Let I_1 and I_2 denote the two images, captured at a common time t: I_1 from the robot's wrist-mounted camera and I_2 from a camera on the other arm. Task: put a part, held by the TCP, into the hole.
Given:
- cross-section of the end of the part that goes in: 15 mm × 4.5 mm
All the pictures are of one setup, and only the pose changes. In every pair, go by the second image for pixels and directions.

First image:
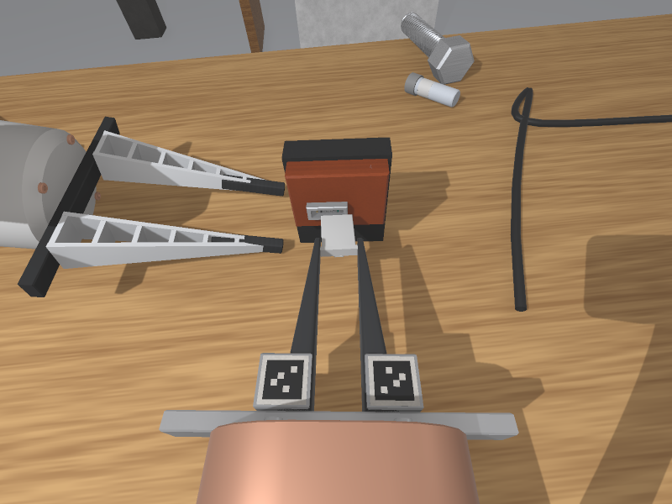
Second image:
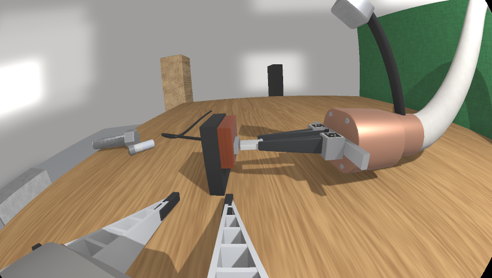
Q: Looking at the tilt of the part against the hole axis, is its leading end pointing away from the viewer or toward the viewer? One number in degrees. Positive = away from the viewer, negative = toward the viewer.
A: -3.5

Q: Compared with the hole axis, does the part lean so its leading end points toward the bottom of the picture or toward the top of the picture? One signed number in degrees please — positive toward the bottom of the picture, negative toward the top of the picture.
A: 1.1

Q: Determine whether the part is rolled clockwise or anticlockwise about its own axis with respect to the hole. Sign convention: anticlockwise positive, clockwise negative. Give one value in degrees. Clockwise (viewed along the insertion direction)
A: -2.5

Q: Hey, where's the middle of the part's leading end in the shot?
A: [240, 145]

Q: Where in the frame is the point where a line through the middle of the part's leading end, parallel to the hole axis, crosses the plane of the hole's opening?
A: [239, 145]

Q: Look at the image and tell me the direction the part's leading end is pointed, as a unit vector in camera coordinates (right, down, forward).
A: [-1.00, 0.05, 0.01]

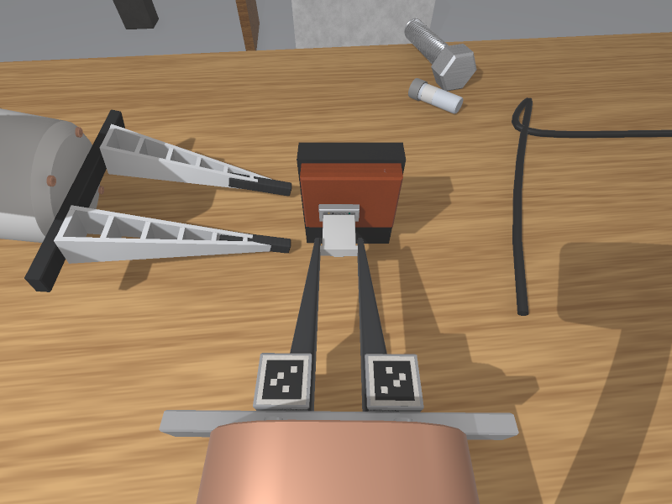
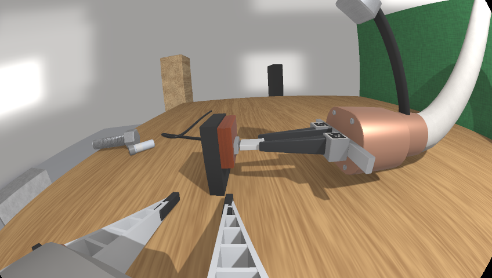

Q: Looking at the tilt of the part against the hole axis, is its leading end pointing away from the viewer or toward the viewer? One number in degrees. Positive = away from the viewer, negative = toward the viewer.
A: 0.0

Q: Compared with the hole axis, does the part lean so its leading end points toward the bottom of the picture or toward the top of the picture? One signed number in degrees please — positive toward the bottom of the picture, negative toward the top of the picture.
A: 0.0

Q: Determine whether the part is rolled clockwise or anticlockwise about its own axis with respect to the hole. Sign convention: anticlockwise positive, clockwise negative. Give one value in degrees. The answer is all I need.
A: 0.0

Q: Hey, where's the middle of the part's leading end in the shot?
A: [240, 144]

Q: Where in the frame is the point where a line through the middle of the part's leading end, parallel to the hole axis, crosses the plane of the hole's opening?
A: [238, 144]

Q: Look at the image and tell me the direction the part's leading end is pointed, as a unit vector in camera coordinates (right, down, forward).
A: [-1.00, 0.04, 0.07]
